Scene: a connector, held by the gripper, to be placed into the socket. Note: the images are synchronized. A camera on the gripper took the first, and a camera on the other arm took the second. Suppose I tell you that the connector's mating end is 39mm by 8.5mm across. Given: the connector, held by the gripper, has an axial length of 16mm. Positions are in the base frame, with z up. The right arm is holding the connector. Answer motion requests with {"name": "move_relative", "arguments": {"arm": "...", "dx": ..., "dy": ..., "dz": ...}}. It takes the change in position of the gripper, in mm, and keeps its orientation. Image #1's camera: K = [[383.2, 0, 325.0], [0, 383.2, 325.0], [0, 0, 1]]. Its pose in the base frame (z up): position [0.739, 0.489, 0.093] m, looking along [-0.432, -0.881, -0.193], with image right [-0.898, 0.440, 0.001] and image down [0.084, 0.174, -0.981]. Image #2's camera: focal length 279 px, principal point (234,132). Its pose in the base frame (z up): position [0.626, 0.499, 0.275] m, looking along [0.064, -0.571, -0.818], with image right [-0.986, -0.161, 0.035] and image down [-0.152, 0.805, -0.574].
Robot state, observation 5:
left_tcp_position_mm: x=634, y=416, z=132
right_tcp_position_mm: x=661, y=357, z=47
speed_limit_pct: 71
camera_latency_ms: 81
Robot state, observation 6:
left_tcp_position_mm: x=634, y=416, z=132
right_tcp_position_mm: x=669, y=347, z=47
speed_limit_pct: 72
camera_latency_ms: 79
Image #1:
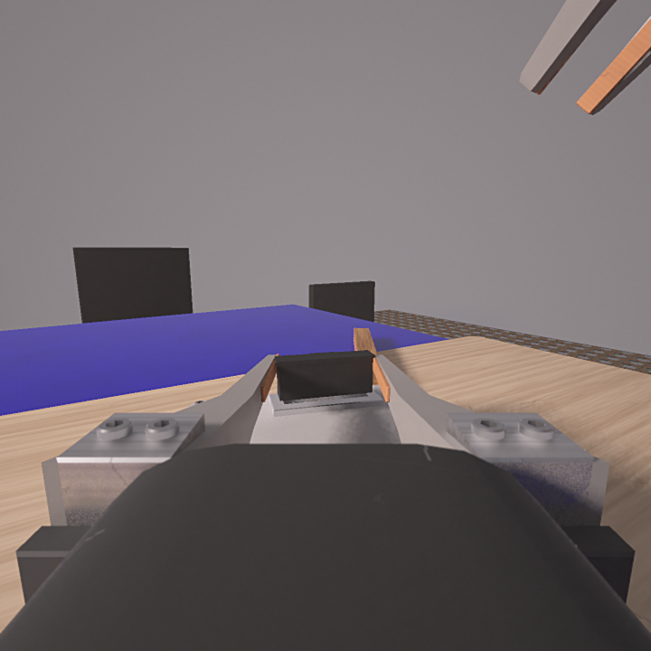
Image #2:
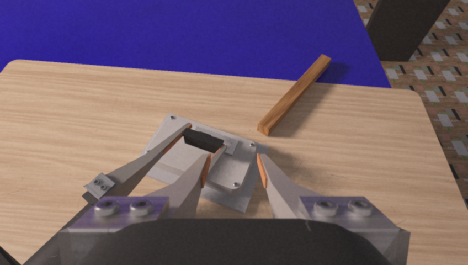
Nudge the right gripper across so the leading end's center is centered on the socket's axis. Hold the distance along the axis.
{"name": "move_relative", "arguments": {"arm": "right", "dx": -7, "dy": -14, "dz": 0}}
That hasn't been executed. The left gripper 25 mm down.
{"name": "move_relative", "arguments": {"arm": "left", "dx": 0, "dy": 0, "dz": -25}}
